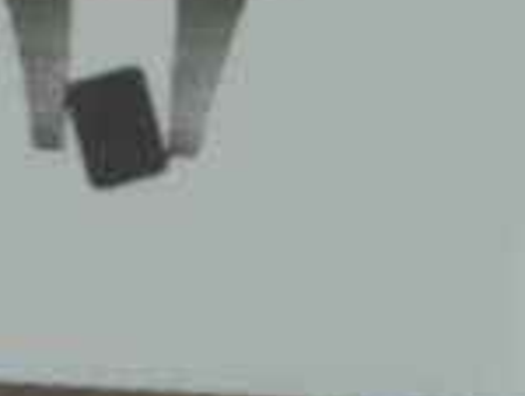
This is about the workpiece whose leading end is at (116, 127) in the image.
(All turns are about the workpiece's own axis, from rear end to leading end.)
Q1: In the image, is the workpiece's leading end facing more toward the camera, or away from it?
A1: Toward
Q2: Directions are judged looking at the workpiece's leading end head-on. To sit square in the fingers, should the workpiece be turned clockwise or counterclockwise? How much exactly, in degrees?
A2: Clockwise, 19 degrees
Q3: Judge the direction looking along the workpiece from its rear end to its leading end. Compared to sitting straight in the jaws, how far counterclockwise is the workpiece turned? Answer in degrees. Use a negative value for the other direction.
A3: -19
